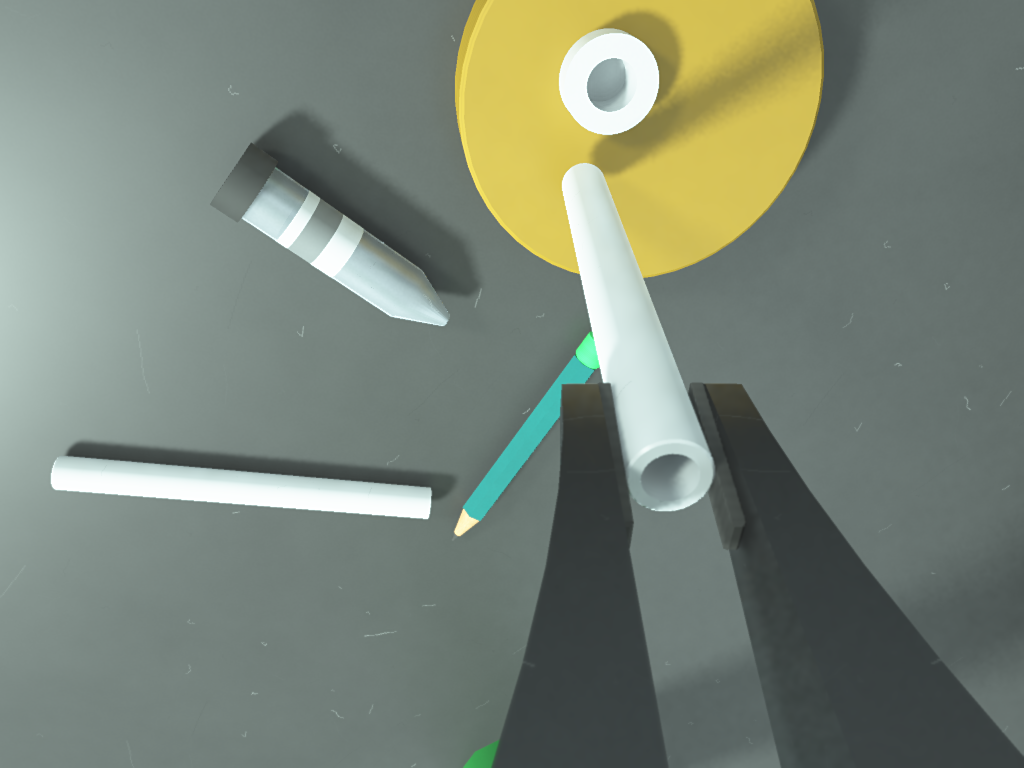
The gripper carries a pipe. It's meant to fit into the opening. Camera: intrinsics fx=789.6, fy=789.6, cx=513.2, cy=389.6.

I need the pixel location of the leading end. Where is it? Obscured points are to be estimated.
(583, 184)
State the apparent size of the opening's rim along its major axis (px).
55 px
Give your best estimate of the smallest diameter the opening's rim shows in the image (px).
49 px
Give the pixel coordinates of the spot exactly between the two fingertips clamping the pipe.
(648, 394)
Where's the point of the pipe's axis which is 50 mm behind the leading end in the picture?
(604, 256)
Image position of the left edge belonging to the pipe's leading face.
(562, 184)
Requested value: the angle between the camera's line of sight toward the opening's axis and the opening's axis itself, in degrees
17 degrees
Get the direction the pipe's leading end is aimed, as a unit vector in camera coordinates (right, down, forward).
[-0.01, -0.52, 0.86]
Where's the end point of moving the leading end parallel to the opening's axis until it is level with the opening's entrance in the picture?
(582, 182)
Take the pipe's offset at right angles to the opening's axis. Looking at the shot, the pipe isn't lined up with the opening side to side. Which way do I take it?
Right
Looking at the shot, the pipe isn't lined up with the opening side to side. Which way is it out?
Left
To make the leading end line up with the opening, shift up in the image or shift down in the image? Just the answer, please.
Up
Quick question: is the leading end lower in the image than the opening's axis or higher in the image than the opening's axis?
Lower
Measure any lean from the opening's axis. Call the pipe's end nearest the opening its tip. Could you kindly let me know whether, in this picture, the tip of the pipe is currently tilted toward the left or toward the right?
The tip is tilted toward the right.
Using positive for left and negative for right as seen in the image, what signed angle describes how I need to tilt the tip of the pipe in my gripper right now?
6°
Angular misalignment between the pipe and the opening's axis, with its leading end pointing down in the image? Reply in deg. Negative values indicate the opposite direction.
1
